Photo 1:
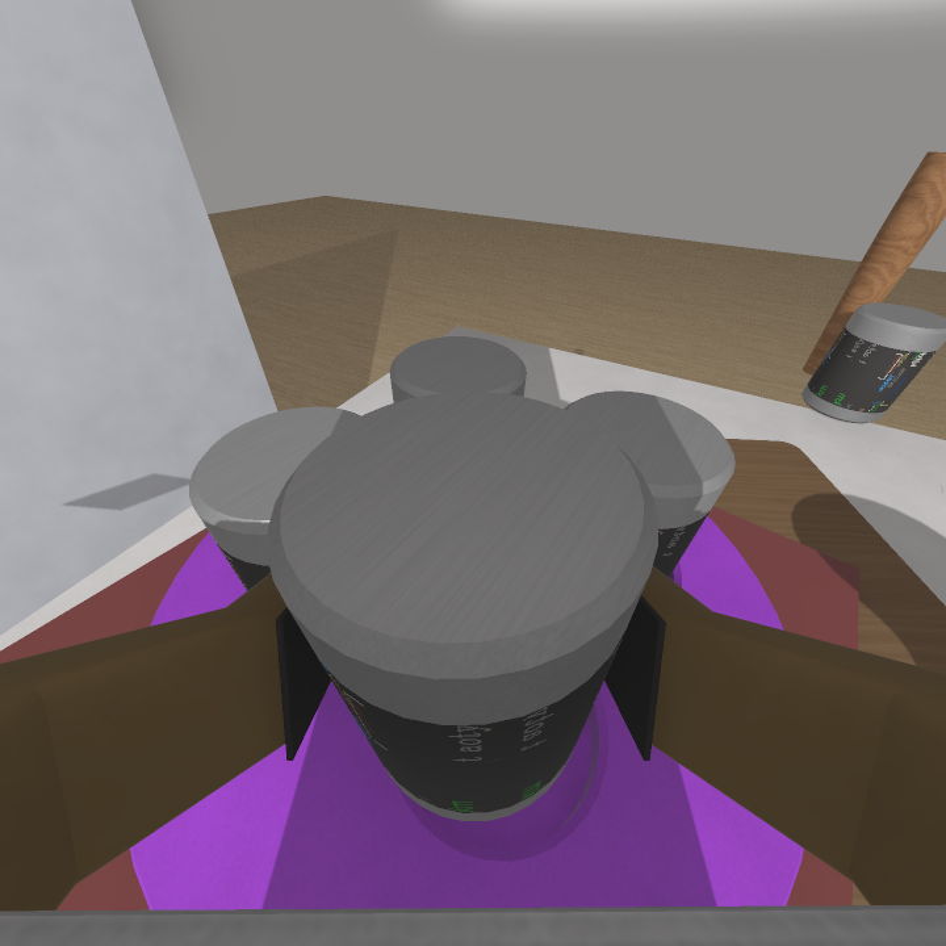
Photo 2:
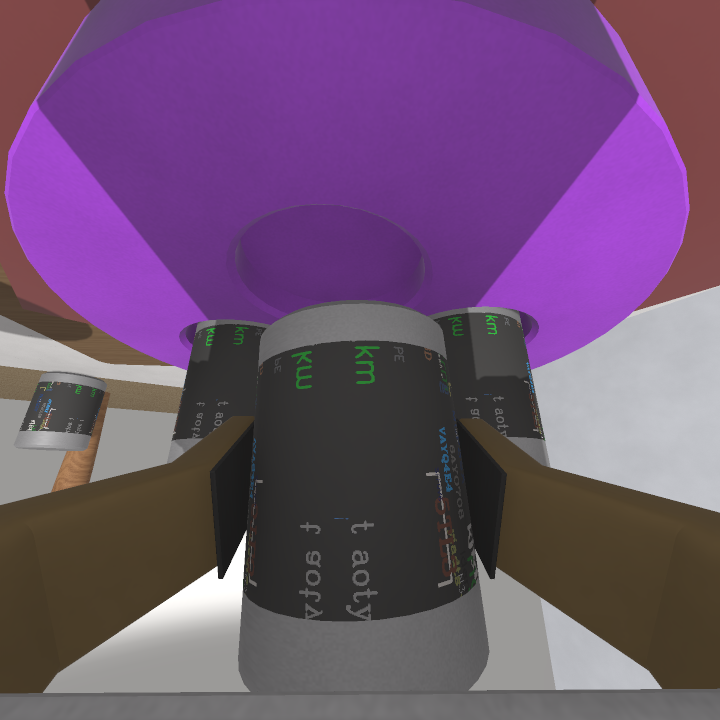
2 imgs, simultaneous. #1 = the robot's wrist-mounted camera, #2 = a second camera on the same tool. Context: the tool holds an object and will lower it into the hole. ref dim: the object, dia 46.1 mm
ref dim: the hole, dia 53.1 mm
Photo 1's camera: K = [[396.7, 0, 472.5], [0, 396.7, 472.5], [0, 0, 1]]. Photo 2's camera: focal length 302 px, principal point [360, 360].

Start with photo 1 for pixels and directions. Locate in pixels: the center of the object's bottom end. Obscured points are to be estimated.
[474, 689]
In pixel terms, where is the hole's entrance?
[496, 709]
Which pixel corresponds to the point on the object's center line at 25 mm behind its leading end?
[471, 633]
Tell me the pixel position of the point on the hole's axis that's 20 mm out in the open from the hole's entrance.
[502, 678]
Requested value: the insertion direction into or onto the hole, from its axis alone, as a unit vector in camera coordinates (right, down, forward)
[-0.02, 0.75, 0.67]
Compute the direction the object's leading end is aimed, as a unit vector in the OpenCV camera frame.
[0.03, 0.76, 0.65]
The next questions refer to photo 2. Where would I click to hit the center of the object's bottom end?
[352, 341]
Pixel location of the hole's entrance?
[332, 285]
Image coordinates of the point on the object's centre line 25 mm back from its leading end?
[356, 438]
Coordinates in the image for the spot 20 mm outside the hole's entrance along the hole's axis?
[329, 349]
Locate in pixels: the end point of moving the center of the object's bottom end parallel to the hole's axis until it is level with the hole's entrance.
[353, 282]
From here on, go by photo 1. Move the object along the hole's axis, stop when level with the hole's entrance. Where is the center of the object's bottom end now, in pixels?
[472, 716]
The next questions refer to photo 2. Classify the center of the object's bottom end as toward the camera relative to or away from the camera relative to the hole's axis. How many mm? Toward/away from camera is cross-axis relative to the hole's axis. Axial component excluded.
Toward, 2 mm
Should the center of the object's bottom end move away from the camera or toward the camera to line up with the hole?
Away
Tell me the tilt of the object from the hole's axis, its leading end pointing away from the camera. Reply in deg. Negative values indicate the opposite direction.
-1
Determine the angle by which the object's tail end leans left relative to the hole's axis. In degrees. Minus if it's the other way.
-3
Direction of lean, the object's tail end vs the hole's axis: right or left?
Right
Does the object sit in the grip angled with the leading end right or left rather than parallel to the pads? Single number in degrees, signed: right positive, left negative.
-3
